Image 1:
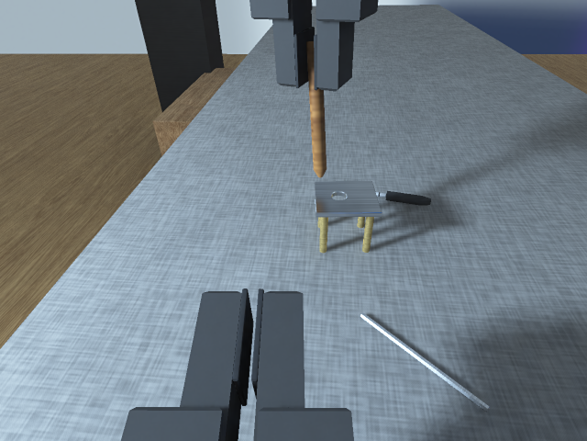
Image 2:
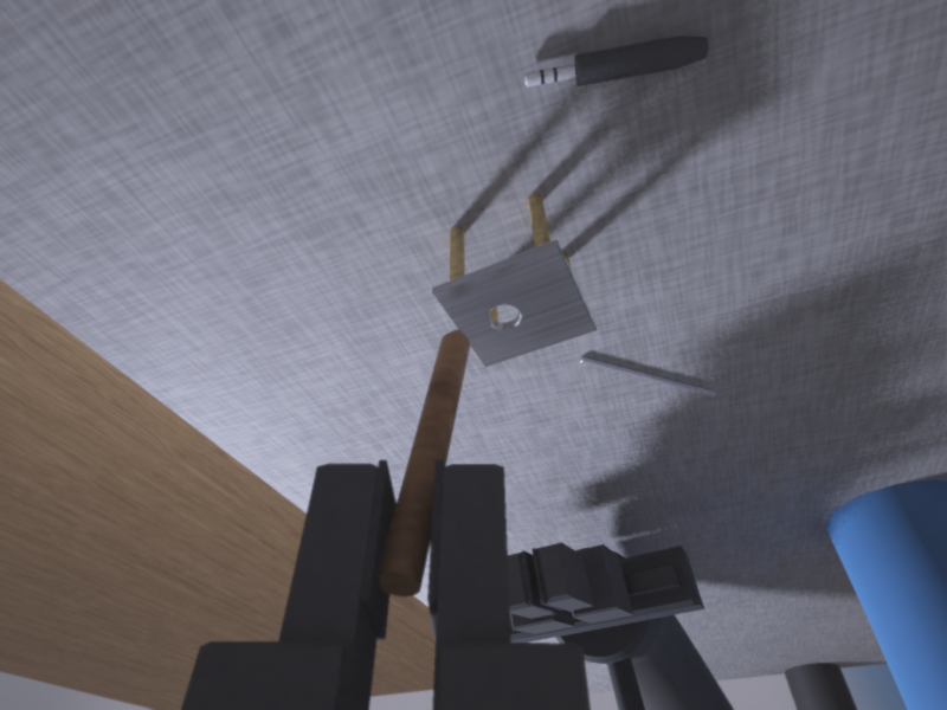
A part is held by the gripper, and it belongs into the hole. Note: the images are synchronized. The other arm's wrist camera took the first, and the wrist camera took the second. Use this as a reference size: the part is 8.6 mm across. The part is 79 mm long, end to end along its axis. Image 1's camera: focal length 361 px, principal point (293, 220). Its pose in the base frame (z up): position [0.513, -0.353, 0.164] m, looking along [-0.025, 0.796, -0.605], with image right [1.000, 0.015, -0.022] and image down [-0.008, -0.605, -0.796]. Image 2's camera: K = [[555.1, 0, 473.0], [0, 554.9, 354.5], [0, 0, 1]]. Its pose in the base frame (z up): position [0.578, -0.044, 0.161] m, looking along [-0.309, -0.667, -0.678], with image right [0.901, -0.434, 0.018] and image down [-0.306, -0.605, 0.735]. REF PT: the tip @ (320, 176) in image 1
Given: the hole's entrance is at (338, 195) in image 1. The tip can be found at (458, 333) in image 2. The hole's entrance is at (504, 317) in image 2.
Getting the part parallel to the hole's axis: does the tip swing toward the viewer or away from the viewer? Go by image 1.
away

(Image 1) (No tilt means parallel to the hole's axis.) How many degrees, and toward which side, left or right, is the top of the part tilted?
4 degrees, left

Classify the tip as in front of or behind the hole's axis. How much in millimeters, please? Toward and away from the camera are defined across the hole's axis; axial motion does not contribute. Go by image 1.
behind, 7 mm

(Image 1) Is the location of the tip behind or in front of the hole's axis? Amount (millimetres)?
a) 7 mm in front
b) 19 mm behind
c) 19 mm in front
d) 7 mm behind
d
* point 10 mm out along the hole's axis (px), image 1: (339, 182)
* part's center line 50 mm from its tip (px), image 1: (316, 96)
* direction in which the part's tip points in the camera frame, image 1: [0.08, 0.90, 0.44]
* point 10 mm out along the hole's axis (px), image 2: (505, 340)
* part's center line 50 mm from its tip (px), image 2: (427, 463)
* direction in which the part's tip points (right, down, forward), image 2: [0.12, -0.62, 0.77]
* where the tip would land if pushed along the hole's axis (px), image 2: (458, 312)
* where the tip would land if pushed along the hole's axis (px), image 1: (320, 188)
